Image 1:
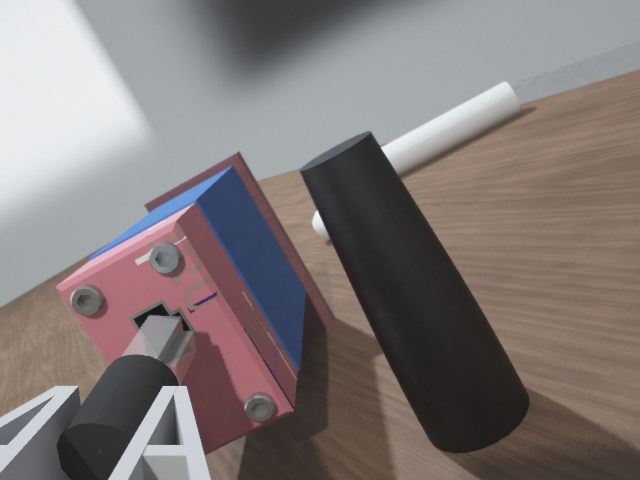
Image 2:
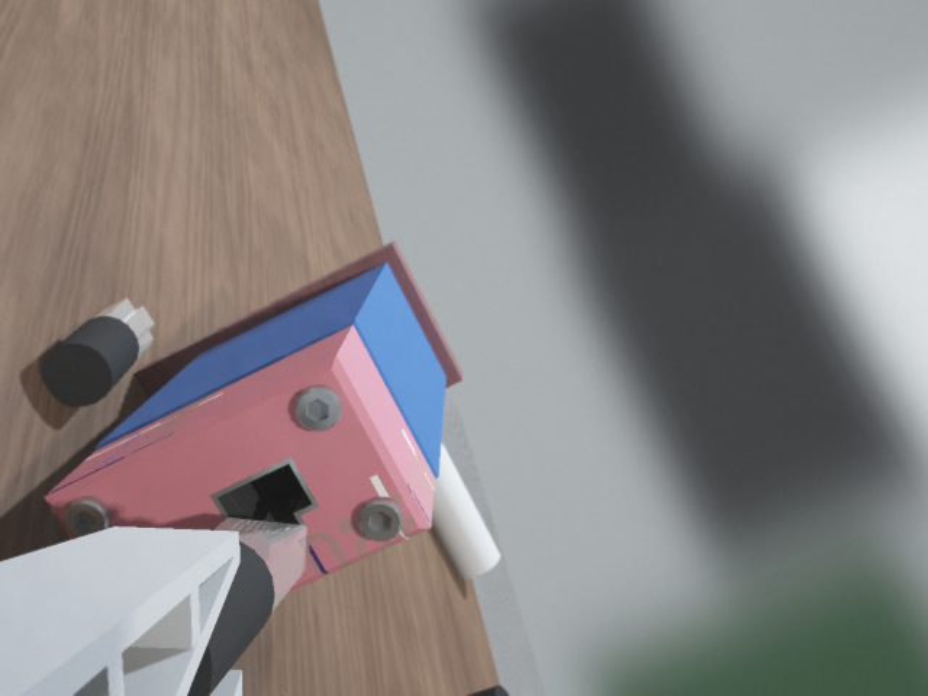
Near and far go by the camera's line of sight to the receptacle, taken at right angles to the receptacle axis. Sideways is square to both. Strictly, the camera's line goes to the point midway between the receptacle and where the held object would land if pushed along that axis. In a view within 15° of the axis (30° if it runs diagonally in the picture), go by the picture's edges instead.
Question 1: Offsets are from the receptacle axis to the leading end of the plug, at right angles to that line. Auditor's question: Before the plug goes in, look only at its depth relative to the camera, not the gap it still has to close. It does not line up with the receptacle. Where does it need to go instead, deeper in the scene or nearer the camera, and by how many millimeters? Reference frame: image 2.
Nearer the camera, 2.0 mm

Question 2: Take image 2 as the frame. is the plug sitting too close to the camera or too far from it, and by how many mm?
too far from the camera, 2.0 mm

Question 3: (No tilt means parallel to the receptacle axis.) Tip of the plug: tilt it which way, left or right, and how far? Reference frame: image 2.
10° to the left

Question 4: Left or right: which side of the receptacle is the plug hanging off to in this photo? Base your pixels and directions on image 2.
right

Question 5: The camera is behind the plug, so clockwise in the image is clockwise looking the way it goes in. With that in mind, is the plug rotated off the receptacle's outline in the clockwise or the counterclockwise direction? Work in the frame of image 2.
It's rotated off in the clockwise direction.
